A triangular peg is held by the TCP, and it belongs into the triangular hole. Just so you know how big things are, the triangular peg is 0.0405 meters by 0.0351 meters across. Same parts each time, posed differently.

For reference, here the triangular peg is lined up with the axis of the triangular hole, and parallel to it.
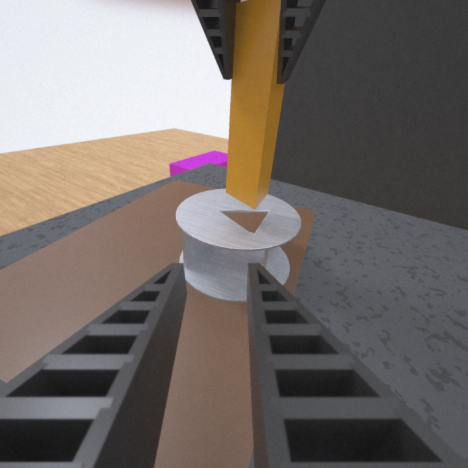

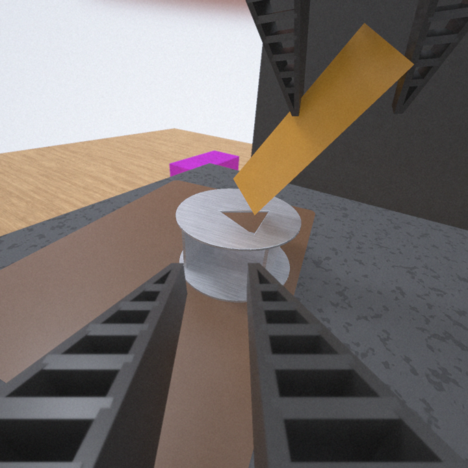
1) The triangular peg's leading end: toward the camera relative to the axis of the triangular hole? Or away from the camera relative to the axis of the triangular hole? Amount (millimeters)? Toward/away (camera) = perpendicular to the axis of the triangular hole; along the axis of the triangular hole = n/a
away, 0.4 mm

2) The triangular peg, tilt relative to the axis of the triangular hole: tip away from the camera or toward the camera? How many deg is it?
away, 10°

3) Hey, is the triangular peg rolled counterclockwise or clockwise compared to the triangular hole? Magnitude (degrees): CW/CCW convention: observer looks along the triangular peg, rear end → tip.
0°

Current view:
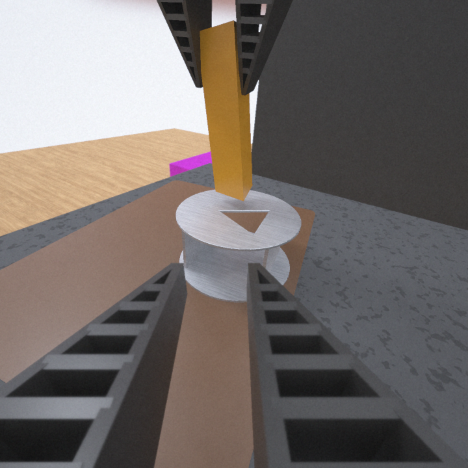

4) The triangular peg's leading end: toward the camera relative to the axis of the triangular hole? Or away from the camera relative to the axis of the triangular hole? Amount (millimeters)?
away, 29.0 mm

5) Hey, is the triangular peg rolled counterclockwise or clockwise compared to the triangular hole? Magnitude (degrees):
counterclockwise, 7°

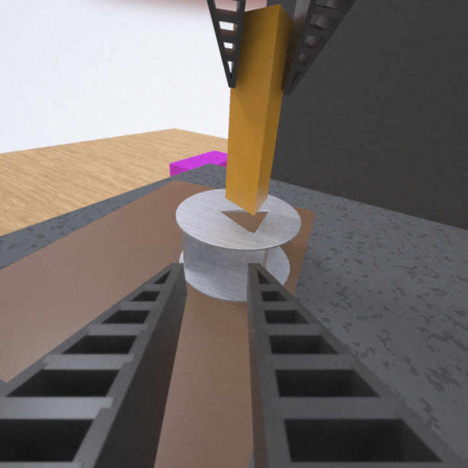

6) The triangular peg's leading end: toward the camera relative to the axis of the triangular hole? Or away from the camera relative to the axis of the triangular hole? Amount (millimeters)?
toward, 0.6 mm

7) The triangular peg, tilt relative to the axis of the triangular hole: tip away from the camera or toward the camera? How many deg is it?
0°

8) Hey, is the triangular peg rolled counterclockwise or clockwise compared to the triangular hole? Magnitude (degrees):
0°
